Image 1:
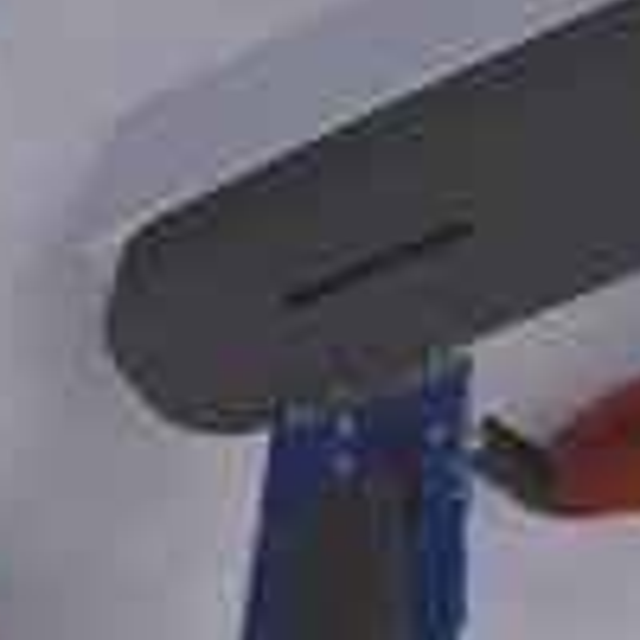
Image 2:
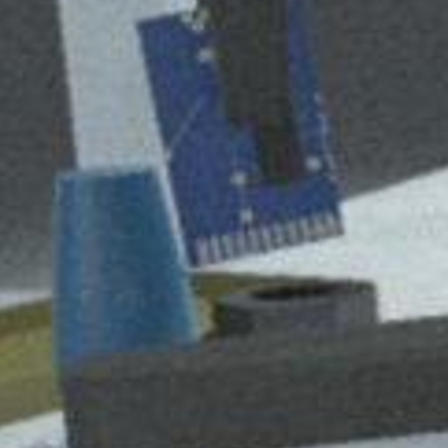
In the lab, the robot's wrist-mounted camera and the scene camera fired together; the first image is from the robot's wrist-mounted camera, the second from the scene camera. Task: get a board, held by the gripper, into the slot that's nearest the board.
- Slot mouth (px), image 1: [372, 268]
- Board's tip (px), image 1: [370, 384]
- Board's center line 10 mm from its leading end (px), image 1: [364, 449]
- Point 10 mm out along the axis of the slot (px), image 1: [372, 317]
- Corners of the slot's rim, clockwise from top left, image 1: [277, 303], [462, 220], [470, 233], [285, 314]
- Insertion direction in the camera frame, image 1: [0.02, -0.66, 0.75]
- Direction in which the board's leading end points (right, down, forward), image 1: [0.09, -0.74, 0.67]
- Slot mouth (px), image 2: [288, 342]
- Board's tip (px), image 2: [266, 251]
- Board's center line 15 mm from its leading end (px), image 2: [247, 154]
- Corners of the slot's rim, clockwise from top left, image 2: [209, 350], [365, 333], [367, 335], [211, 352]
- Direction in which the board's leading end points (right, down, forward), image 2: [0.17, 0.90, 0.41]
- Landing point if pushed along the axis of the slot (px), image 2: [275, 349]
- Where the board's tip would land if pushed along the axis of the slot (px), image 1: [370, 306]

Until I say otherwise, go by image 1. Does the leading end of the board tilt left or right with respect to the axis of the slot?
Right

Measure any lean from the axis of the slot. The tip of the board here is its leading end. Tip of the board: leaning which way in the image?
Right

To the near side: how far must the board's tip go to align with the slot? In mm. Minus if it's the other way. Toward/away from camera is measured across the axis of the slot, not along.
5.5

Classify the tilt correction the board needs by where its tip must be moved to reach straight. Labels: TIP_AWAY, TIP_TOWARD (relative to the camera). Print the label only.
TIP_AWAY
